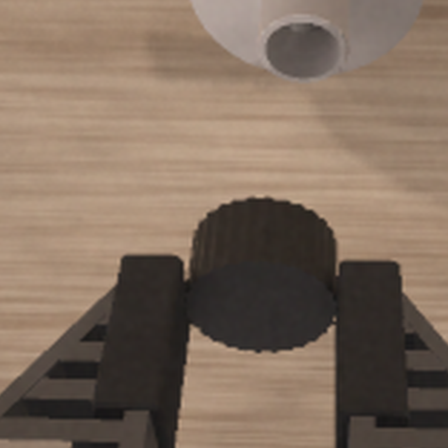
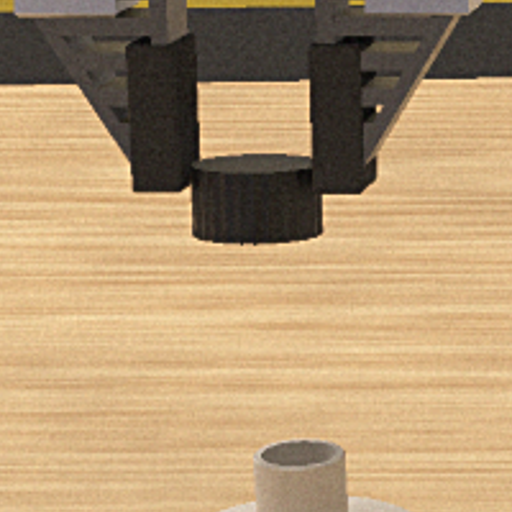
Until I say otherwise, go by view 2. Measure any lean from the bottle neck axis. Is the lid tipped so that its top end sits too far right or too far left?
right

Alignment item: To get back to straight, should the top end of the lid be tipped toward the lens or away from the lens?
The top end should be tipped 6° toward the lens.

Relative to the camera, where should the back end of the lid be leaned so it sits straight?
Toward the camera

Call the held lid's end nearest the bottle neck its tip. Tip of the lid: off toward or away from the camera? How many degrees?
Toward, 6°

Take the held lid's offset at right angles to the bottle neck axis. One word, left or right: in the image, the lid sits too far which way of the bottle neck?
left

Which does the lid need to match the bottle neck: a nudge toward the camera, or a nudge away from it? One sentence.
It needs a nudge away from the camera.

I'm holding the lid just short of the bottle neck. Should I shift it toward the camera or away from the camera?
I should shift it away from the camera.

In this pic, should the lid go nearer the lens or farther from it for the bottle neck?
Farther
